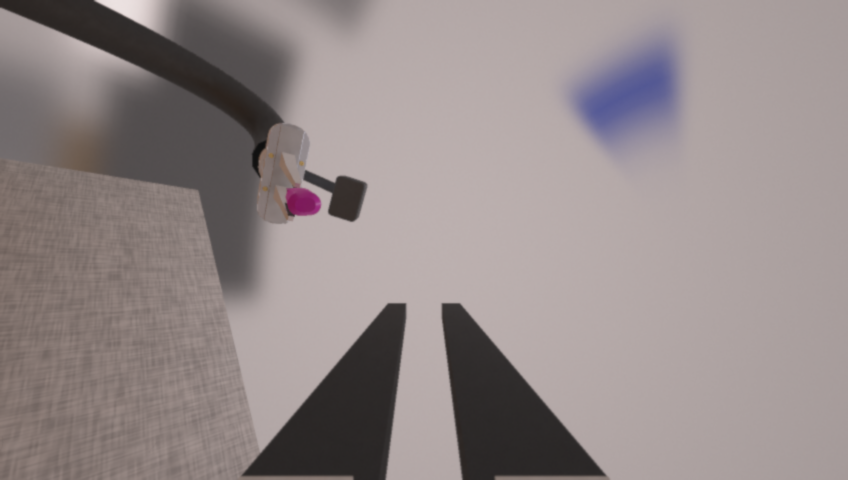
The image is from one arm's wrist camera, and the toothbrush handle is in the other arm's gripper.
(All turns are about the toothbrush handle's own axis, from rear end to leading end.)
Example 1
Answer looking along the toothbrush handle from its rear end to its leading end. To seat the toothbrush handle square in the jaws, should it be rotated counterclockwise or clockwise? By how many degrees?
counterclockwise, 15°
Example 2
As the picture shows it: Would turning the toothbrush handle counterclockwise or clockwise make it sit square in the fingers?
clockwise
